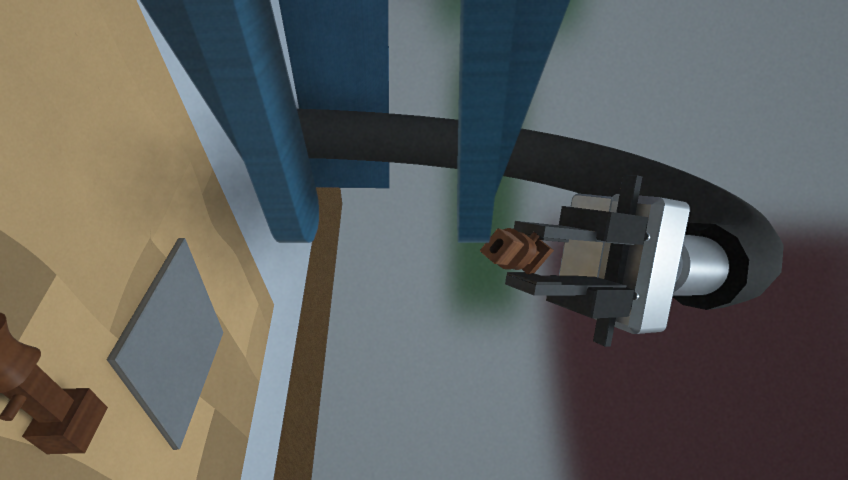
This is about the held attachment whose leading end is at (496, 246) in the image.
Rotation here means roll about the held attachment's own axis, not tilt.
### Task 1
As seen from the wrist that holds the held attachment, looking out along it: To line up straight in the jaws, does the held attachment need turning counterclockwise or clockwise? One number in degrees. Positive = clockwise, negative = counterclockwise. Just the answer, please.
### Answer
29
